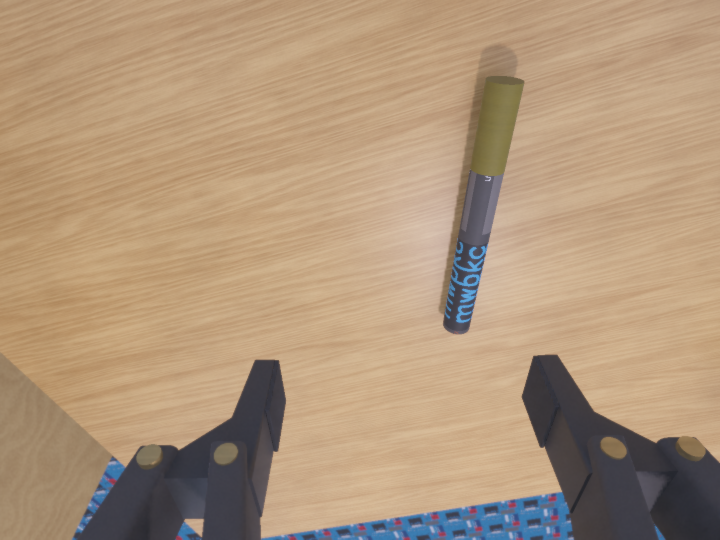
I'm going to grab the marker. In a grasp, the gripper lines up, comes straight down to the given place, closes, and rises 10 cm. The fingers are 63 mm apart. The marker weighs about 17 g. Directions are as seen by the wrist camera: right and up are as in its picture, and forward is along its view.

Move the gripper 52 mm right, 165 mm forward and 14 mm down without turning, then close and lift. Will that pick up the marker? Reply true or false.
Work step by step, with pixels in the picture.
Open fingertips: (411, 338) and (512, 336)
Their height above the table: 6 mm
Way in: clear.
Between the pads: nothing. They close 4 mm to the side of it.
Answer: false

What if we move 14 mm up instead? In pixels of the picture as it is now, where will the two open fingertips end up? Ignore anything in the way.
(283, 327) and (526, 323)

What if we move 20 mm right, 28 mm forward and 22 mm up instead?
(361, 290) and (558, 286)
